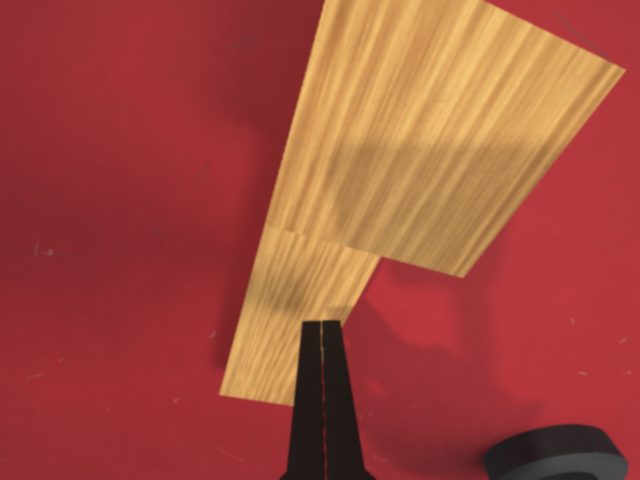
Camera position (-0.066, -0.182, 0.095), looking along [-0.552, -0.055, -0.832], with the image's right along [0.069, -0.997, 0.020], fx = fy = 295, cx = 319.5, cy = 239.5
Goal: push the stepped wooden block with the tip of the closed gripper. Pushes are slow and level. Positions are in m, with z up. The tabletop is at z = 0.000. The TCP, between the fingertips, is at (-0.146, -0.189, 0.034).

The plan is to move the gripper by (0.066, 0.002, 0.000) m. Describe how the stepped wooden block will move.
It slides along with almost no turn.

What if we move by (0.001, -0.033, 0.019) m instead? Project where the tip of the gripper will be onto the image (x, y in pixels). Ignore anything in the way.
(443, 400)

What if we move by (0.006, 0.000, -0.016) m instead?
(321, 293)

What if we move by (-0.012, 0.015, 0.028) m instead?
(263, 457)

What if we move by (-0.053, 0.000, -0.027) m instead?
(312, 363)
